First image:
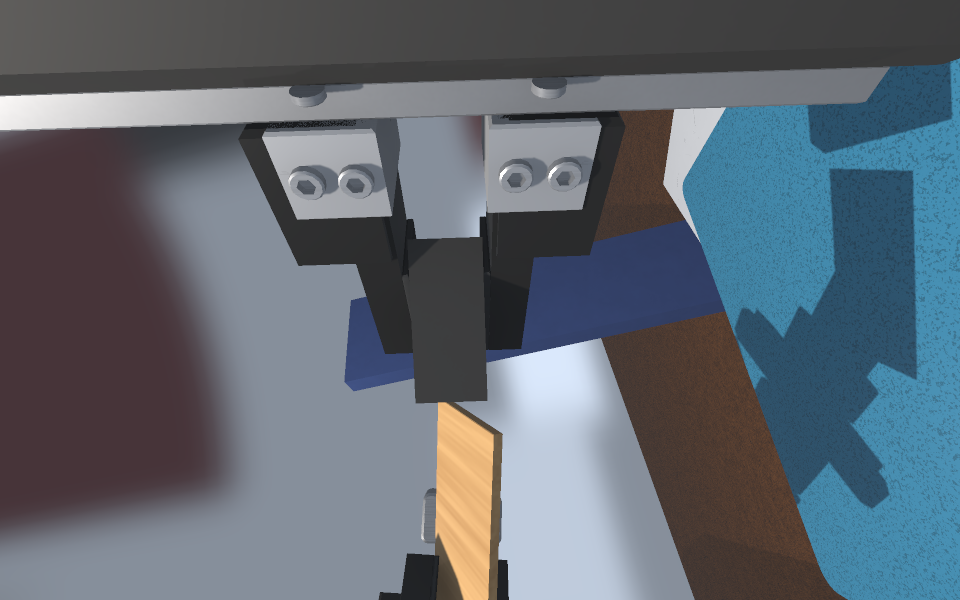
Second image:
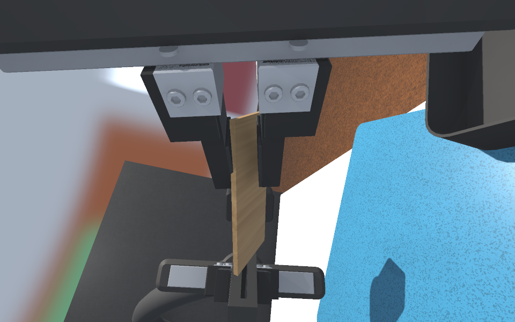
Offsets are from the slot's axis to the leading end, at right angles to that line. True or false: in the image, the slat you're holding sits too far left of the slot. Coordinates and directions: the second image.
False
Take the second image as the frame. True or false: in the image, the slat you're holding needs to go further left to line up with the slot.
True
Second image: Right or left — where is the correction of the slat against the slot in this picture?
Left
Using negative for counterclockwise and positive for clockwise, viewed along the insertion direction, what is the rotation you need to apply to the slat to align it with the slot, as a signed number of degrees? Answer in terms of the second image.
-28°
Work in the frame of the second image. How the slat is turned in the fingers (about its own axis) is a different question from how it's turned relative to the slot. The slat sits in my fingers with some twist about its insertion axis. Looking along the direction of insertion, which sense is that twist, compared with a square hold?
Clockwise
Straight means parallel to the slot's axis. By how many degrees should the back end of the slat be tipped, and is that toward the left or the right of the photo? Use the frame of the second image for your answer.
4°, toward the right.
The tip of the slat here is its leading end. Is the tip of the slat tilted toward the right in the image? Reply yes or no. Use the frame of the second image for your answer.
yes
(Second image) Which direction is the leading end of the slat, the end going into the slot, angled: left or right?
right
